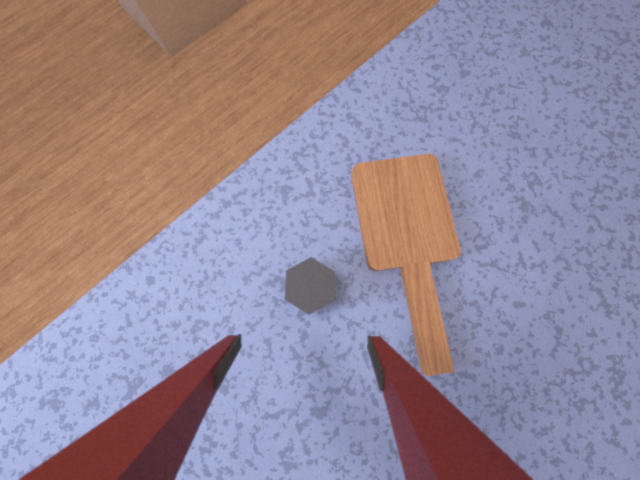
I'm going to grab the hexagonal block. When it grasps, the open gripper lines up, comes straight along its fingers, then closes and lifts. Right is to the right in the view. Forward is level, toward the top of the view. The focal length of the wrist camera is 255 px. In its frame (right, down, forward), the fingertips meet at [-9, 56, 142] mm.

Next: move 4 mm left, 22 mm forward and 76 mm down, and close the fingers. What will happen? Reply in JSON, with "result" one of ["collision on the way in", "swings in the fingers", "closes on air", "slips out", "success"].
{"result": "closes on air"}

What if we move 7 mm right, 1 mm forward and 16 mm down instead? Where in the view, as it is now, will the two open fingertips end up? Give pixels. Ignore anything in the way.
[260, 333] and [373, 334]

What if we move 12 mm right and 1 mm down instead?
[264, 340] and [388, 341]
